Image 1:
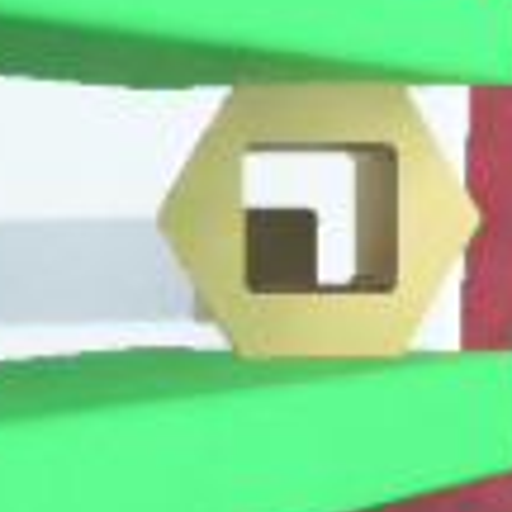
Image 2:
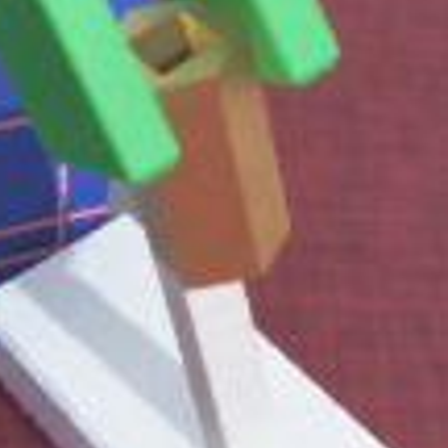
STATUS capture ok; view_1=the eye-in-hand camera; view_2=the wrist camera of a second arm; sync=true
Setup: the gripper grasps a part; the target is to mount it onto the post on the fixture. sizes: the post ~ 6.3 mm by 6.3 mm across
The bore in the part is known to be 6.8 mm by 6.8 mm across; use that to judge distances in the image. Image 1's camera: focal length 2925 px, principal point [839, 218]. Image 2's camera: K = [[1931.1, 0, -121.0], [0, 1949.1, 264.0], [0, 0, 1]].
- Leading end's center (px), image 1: [289, 218]
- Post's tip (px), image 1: [256, 265]
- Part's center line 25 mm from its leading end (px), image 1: [320, 218]
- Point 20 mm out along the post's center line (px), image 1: [256, 265]
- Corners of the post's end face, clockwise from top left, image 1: [196, 203], [319, 207], [315, 327], [192, 324]
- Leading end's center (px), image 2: [221, 243]
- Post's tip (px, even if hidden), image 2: [191, 252]
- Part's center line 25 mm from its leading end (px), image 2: [172, 49]
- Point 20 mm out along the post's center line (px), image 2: [149, 95]
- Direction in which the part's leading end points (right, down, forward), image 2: [0.29, 0.70, 0.65]
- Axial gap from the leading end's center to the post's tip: 0.4 mm
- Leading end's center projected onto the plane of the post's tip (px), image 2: [222, 247]
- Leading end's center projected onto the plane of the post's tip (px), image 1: [289, 218]
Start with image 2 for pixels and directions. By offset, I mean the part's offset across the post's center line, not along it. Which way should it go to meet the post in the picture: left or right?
Left
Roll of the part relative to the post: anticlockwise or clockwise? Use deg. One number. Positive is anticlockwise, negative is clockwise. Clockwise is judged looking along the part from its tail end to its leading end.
+2
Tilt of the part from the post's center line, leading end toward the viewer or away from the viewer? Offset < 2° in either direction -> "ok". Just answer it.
Away
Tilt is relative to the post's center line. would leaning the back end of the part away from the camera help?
yes
